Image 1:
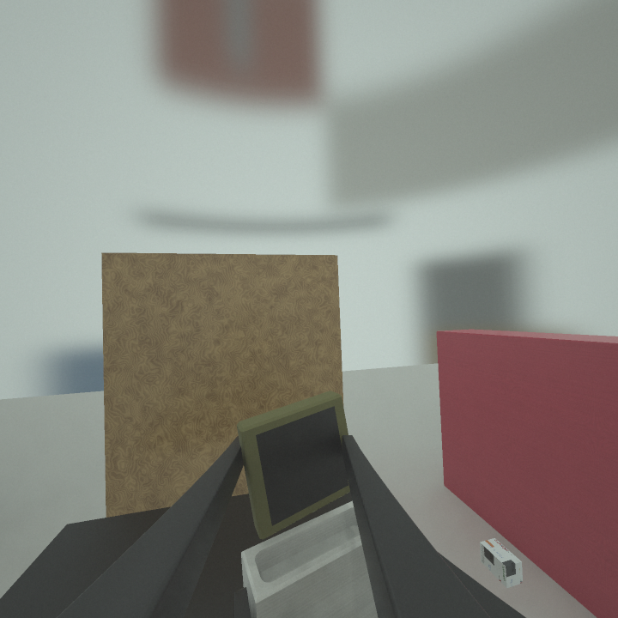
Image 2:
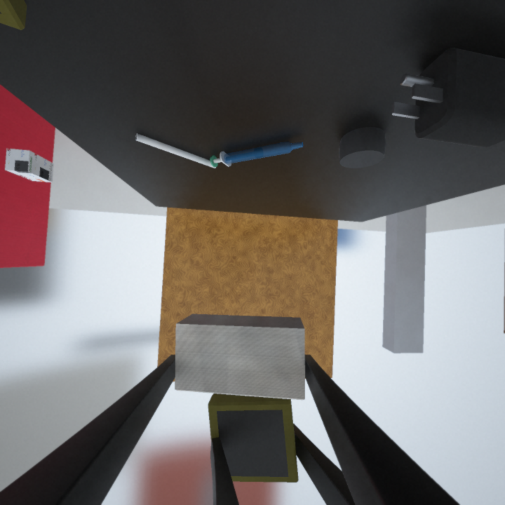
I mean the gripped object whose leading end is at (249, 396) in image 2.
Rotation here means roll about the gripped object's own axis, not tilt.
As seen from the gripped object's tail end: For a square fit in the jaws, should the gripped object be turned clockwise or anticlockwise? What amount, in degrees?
clockwise, 26 degrees
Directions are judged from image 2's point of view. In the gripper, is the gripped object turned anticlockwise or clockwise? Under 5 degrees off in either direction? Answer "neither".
clockwise
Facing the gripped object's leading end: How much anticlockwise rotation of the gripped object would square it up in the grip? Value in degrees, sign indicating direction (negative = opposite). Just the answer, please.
+26
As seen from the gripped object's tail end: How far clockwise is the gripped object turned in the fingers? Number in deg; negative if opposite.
-26
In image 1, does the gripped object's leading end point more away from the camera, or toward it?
away
